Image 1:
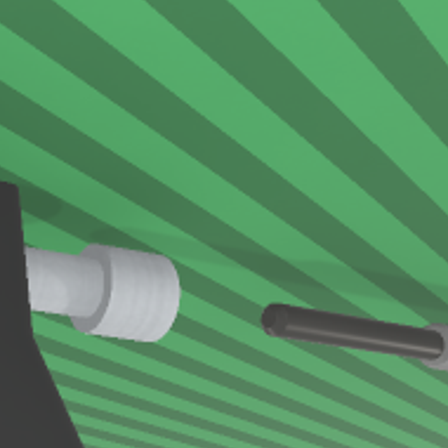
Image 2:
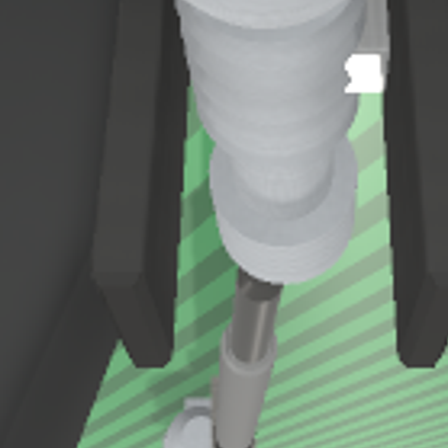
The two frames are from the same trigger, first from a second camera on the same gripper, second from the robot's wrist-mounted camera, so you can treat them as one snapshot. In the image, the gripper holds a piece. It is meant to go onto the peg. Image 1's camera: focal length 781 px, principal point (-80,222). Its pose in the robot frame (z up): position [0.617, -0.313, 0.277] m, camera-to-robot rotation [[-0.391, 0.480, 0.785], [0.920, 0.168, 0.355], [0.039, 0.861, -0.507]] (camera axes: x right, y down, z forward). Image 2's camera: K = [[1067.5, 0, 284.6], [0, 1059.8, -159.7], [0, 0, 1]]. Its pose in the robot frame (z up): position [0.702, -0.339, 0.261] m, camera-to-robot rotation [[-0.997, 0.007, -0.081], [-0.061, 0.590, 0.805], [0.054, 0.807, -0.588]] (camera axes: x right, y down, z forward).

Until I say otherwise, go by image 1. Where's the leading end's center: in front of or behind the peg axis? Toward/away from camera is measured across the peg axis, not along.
in front
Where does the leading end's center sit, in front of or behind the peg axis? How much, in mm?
in front, 1.3 mm
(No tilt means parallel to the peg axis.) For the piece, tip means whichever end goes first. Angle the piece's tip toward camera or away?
away
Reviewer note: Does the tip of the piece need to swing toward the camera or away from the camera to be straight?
The tip needs to swing 5° away from the camera.
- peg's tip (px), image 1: (268,318)
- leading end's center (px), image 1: (154,298)
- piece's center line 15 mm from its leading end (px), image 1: (56,282)
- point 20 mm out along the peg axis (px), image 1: (159,300)
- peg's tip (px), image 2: (261,273)
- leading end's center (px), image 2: (286,214)
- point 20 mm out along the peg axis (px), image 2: (270,216)
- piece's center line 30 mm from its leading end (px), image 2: (275,59)
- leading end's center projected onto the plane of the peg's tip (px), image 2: (273,277)
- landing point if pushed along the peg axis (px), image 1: (275,318)
